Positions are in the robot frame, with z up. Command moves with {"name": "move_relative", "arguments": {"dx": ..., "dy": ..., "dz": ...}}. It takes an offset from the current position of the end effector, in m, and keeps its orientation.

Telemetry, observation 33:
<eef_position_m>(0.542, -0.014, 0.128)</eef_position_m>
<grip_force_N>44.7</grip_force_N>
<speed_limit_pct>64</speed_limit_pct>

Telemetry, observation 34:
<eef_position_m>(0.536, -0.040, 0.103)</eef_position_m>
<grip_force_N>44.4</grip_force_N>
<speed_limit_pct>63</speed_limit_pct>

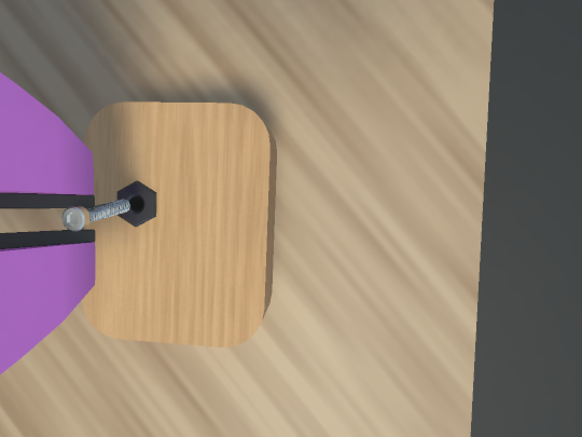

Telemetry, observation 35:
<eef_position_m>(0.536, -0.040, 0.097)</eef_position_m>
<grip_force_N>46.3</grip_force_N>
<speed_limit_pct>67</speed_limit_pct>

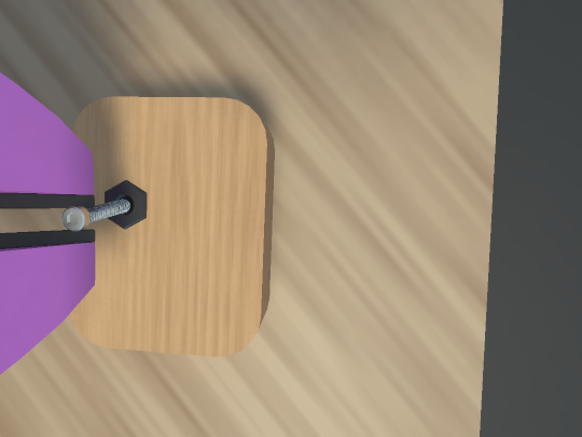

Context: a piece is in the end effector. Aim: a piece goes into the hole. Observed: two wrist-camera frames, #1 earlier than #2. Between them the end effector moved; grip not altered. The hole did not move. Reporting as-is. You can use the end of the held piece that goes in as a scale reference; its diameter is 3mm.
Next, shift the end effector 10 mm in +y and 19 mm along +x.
{"name": "move_relative", "arguments": {"dx": 0.019, "dy": 0.010, "dz": 0.000}}

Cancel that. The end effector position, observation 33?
(0.542, -0.014, 0.128)
